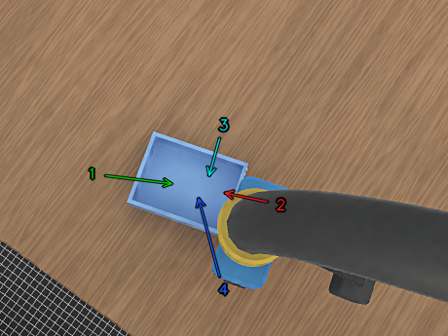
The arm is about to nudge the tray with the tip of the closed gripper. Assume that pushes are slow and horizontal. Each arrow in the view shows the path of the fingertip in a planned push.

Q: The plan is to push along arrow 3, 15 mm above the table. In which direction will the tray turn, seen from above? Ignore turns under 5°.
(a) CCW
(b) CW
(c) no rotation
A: b
